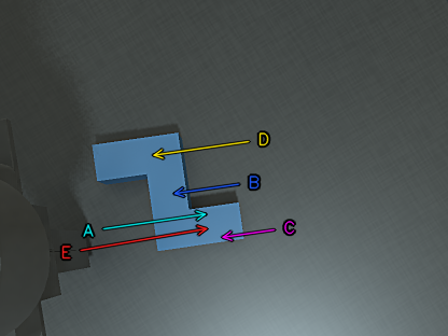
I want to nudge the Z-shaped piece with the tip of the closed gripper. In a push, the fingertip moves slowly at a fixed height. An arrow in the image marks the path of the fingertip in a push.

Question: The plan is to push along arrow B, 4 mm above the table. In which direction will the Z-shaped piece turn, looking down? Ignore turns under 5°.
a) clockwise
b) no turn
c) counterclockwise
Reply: b
